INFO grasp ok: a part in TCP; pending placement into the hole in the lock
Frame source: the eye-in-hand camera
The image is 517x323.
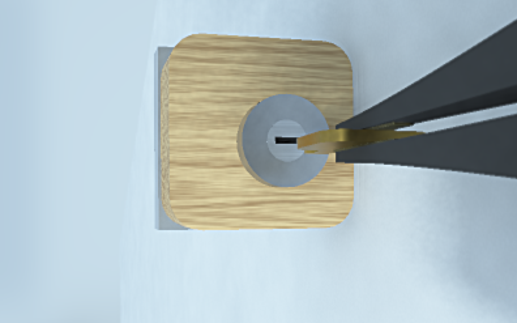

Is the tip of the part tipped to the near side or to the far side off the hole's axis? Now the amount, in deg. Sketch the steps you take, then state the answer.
If it were straight, the part would be seen about 22° from end-on
It's seen about 20° from end-on
Its rear end leans 22 - 20 = 2° to the near side, so its tip points to the far side
Final answer: far side, 2 degrees
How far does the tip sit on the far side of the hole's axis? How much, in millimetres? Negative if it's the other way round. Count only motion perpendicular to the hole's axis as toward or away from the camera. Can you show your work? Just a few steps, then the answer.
Tip at [312, 151], hole at [287, 140]
Gap along the axis ≈ 13.9 mm
Pushed straight in, it lands at [297, 154]
Its miss has a component of 6.5 px to the far side
Scale that way ≈ 2.83 px/mm
Offset = 6.5 / 2.83 = 2.3 mm
Final answer: +2.3
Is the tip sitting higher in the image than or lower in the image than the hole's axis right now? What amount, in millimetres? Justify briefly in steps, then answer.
Tip at [312, 151], hole at [287, 140]
Gap along the axis ≈ 13.9 mm
Pushed straight in, it lands at [297, 154]
Its miss has a component of 16.4 px toward the bottom of the picture
Scale that way ≈ 3.01 px/mm
Offset = 16.4 / 3.01 = 5.4 mm
Final answer: lower, 5.4 mm
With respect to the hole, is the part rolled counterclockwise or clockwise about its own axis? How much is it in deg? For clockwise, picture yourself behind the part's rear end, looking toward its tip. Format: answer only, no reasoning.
clockwise, 1 degree
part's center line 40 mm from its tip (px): [368, 139]
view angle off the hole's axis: 20 degrees
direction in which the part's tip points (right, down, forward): [-0.20, 0.02, 0.98]
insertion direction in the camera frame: [-0.24, 0.02, 0.97]
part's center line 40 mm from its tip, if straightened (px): [374, 138]
